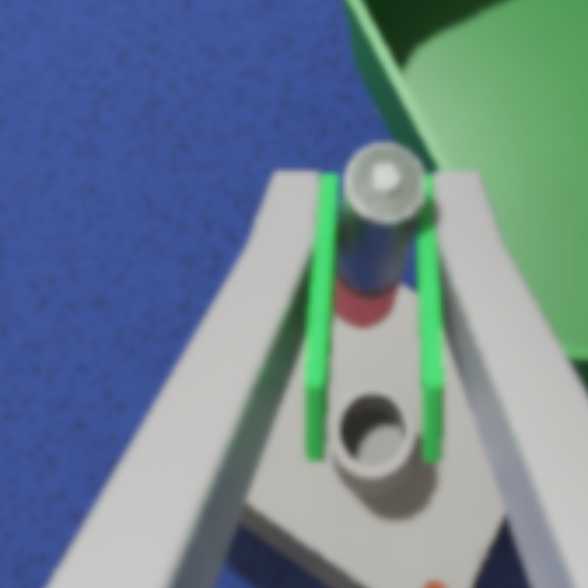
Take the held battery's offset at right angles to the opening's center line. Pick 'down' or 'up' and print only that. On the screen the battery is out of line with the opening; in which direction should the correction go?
down

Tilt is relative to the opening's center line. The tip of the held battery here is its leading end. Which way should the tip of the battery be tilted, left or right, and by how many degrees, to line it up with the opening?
Right, 3.7 degrees

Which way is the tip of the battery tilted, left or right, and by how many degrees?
Left, 3.7 degrees

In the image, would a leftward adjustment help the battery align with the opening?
No

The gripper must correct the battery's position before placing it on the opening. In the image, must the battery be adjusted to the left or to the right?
To the right
